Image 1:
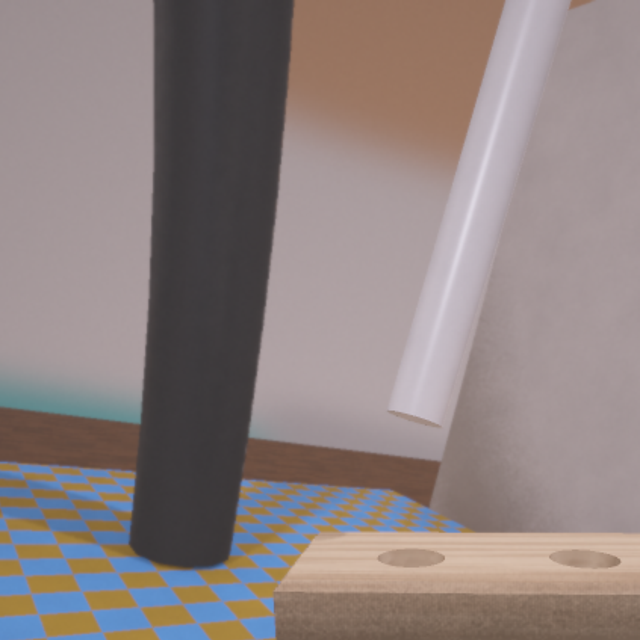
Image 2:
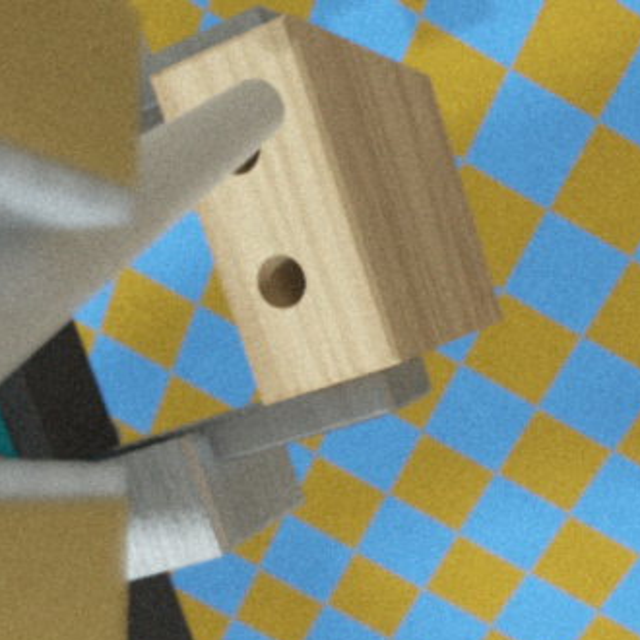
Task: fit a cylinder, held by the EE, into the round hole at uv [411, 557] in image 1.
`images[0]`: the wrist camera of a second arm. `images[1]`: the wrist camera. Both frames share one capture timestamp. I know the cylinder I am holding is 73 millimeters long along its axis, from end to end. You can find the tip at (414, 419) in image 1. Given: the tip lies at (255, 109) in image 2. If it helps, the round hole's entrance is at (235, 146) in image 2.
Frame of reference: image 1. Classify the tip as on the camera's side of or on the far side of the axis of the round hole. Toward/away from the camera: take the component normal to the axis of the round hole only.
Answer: far side
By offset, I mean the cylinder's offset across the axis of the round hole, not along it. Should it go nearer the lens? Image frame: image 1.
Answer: Yes
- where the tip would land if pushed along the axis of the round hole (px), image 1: (414, 535)
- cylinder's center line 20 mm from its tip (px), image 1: (475, 211)
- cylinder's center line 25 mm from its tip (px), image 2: (189, 156)
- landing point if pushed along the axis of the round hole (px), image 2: (303, 120)
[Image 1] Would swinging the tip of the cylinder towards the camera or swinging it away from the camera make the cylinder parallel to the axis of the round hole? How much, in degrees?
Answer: 9° away
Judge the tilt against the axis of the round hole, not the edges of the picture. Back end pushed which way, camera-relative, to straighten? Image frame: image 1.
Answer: Toward the camera.
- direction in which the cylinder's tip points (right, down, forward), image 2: [0.03, -0.46, 0.89]
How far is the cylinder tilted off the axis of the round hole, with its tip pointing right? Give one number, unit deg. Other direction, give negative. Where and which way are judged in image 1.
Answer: -17
